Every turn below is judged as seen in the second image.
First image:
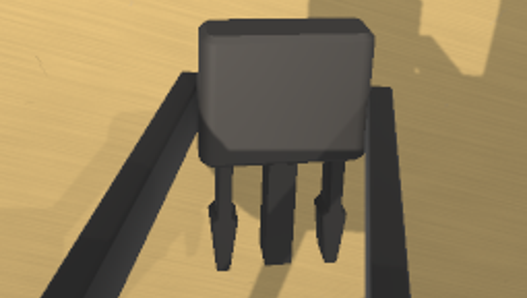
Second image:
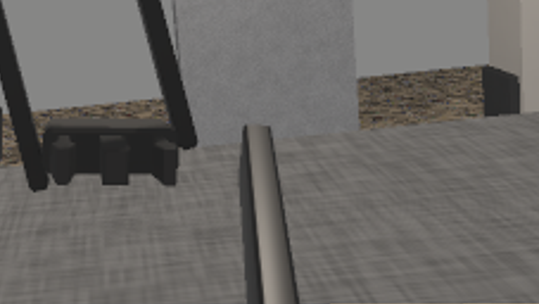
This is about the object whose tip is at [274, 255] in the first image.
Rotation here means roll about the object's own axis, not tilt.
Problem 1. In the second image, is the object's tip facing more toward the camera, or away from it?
toward

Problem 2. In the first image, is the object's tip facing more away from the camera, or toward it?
away

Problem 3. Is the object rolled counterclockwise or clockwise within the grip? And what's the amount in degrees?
16° clockwise
